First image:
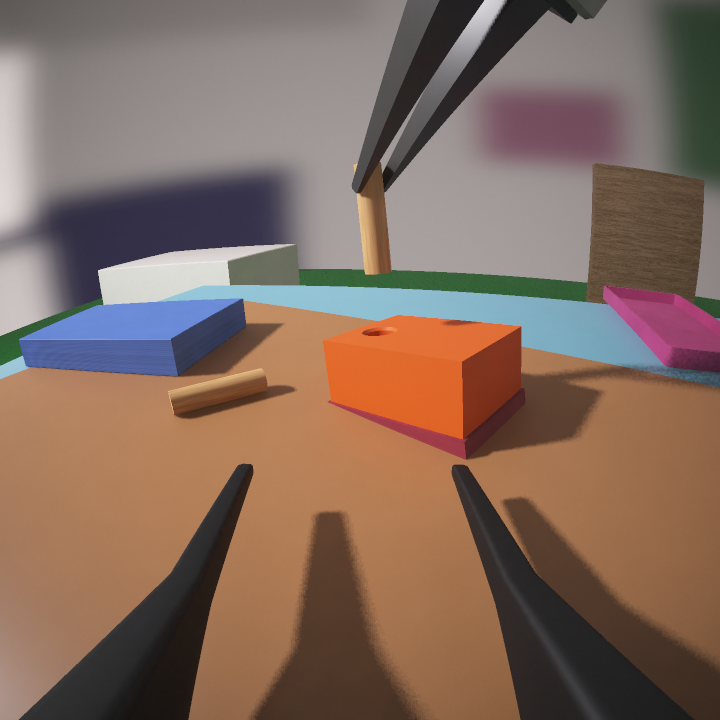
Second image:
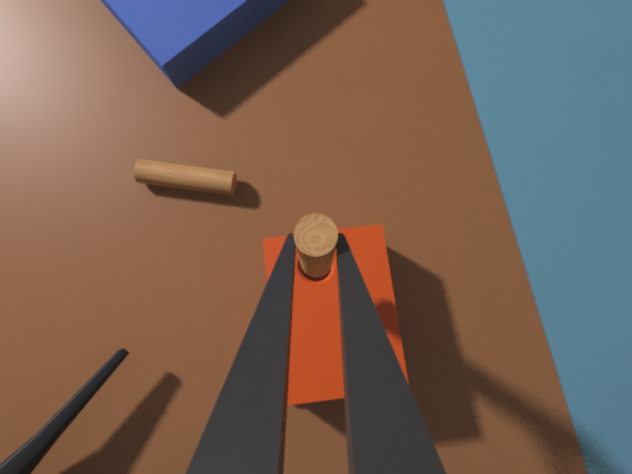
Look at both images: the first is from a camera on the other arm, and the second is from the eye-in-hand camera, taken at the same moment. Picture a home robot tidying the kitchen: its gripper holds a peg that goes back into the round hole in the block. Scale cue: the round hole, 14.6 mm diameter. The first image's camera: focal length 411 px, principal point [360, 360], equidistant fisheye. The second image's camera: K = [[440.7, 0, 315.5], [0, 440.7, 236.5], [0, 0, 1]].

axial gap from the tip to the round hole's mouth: 2.87 cm
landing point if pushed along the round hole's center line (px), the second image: [316, 271]
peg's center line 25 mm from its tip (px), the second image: [316, 250]
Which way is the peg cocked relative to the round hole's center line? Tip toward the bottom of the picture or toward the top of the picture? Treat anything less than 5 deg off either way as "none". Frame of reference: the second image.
none
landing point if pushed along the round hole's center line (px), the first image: [384, 331]
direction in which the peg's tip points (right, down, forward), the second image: [0.00, 0.20, 0.98]
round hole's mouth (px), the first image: [379, 331]
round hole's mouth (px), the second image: [316, 265]
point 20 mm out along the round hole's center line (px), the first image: [375, 290]
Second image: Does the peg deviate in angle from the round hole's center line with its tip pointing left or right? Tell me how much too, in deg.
0 deg
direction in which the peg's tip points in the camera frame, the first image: [0.10, 0.94, 0.31]
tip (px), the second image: [316, 261]
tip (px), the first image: [378, 272]
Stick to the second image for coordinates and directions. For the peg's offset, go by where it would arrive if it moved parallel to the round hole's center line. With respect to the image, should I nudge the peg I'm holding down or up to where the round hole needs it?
up
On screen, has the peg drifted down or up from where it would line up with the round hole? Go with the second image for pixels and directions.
Down
